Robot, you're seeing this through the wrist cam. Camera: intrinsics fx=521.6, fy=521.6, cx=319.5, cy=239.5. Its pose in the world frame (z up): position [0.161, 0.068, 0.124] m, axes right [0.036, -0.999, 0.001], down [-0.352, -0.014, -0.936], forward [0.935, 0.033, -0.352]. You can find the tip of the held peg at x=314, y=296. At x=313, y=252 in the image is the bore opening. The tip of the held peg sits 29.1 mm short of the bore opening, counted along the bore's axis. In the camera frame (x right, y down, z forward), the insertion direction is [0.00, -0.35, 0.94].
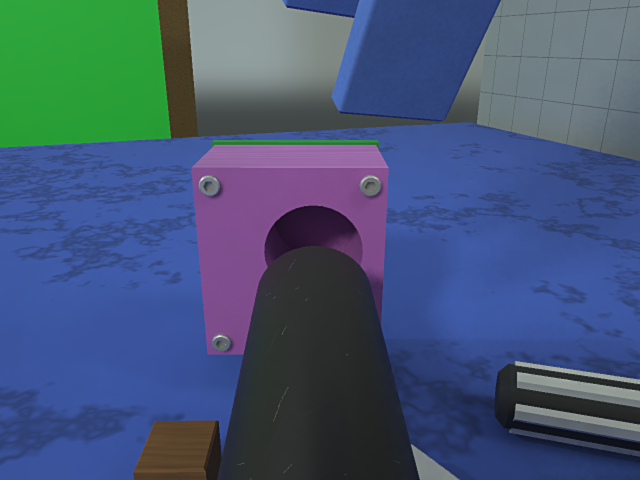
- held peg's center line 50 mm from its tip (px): x=316, y=418
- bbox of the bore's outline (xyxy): [264, 205, 362, 296]
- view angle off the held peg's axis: 27°
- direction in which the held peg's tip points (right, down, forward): [-0.02, -0.36, 0.93]
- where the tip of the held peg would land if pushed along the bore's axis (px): x=315, y=256
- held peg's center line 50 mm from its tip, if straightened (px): x=311, y=417
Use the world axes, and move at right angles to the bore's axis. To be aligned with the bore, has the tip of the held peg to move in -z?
no
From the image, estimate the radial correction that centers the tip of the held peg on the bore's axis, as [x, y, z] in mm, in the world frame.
[0.0, 0.6, 1.4]
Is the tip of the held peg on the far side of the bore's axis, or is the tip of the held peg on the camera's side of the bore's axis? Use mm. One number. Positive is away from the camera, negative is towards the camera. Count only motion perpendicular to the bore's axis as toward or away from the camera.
1.4
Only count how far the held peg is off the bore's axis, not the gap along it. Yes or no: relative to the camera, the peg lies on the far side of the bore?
Yes
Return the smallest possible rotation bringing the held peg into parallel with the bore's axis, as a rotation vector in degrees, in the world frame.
[0, 0, -1]
